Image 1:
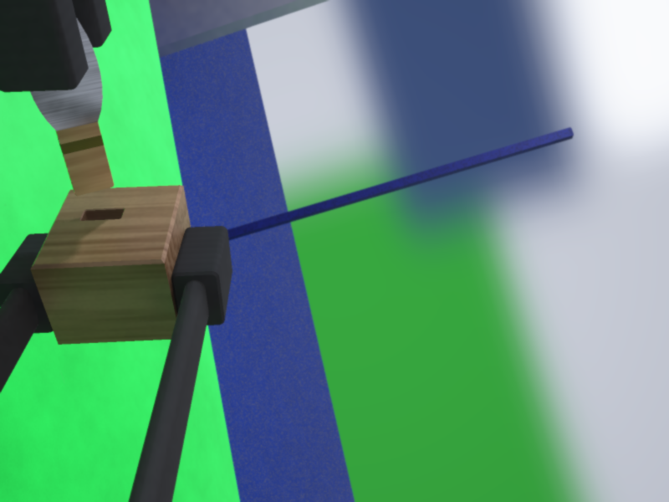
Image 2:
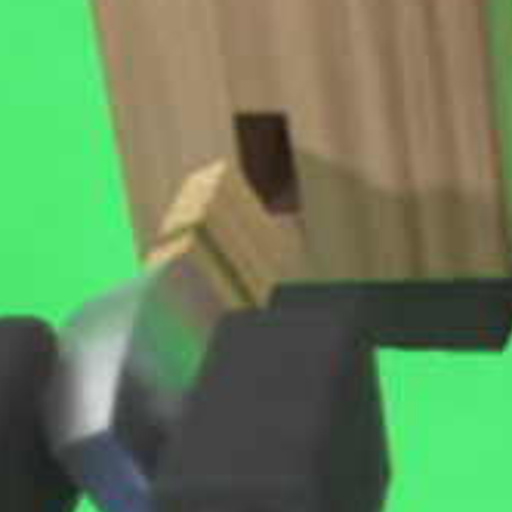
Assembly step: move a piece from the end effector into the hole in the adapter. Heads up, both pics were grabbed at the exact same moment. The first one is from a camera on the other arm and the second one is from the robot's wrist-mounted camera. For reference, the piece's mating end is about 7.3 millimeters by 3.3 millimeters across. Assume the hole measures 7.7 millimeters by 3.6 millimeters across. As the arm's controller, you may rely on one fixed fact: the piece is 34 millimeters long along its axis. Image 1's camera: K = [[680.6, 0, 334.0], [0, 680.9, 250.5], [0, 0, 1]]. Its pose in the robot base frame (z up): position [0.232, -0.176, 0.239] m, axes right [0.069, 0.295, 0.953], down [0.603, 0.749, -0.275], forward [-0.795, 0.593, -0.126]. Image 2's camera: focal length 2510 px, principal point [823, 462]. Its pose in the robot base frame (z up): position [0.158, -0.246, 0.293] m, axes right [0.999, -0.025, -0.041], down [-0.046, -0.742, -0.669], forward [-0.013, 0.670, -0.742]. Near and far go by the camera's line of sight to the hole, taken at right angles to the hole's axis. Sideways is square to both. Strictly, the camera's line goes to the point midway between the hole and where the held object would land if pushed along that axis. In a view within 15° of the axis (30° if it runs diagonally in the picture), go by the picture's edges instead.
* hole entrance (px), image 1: [102, 214]
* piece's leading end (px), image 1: [93, 187]
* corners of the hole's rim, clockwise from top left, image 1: [85, 209], [124, 208], [120, 218], [80, 220]
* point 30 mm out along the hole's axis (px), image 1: [62, 67]
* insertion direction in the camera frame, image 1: [0.02, 0.80, 0.60]
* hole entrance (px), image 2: [267, 165]
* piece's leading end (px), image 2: [239, 210]
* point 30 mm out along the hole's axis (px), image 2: [176, 386]
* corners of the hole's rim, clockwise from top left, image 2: [232, 114], [286, 113], [301, 215], [248, 217]
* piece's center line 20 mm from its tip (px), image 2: [172, 362]
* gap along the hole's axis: 5.5 mm
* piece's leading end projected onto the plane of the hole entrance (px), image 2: [253, 175]
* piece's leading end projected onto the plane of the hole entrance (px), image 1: [100, 211]

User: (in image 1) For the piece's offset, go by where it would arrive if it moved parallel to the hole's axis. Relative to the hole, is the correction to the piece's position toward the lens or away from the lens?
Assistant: Toward the lens

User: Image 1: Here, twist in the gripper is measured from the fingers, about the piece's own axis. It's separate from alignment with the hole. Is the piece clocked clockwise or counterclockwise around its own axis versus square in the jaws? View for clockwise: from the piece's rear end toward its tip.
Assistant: counterclockwise

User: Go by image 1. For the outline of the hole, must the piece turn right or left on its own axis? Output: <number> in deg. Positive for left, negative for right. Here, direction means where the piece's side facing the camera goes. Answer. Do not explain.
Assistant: 24

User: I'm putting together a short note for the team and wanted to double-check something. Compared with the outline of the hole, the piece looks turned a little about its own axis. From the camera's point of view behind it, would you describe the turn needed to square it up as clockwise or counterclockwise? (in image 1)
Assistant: Clockwise

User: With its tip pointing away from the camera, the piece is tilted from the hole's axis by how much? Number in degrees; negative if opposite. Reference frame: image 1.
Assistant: -1

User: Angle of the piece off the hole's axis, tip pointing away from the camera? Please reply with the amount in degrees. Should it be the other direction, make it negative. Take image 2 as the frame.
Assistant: -1
